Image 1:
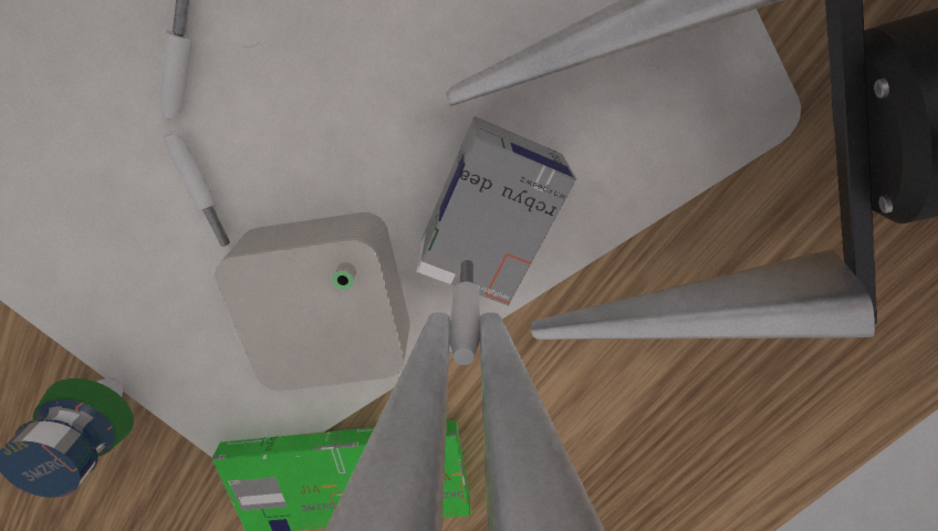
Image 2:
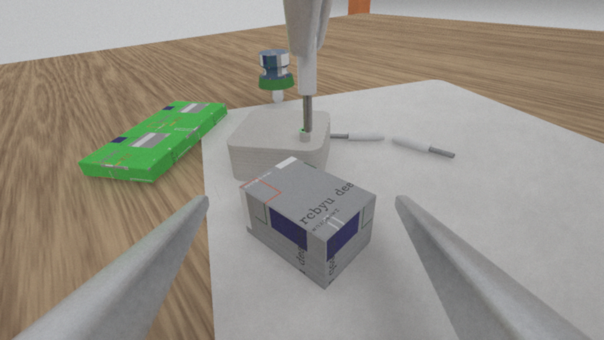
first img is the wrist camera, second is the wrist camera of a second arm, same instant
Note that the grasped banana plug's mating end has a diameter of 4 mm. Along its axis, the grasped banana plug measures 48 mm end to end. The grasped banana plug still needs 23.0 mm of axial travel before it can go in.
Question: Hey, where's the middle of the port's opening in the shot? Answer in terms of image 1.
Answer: [342, 280]

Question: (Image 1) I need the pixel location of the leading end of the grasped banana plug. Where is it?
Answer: [467, 264]

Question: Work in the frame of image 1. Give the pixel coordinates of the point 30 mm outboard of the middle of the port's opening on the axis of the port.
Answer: [324, 325]

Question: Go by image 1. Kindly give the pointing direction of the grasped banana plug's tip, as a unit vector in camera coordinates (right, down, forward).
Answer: [0.02, -0.46, 0.89]

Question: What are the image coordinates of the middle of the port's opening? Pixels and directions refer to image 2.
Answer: [304, 129]

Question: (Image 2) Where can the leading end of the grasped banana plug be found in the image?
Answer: [308, 131]

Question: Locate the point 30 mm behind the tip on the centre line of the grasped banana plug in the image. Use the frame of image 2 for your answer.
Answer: [306, 62]

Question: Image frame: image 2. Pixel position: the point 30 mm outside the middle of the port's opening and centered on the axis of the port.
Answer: [303, 83]

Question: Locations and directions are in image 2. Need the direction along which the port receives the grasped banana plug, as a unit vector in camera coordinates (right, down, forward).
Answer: [0.04, 0.83, 0.55]

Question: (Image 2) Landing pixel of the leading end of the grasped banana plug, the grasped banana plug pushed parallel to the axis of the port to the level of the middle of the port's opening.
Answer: [309, 173]

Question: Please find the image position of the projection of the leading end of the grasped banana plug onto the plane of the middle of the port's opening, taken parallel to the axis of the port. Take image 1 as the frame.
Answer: [467, 234]

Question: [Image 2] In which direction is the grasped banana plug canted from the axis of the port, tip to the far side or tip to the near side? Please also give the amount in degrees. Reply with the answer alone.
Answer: near side, 1 deg

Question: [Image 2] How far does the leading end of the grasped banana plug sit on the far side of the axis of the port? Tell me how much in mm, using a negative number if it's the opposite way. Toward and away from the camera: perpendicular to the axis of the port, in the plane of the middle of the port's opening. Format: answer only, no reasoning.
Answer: -49.2

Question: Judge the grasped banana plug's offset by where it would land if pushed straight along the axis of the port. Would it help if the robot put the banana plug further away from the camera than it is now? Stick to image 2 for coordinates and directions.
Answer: Yes

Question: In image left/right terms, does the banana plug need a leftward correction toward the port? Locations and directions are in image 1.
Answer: Yes

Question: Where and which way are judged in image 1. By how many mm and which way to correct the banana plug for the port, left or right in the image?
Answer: 39.9 mm left
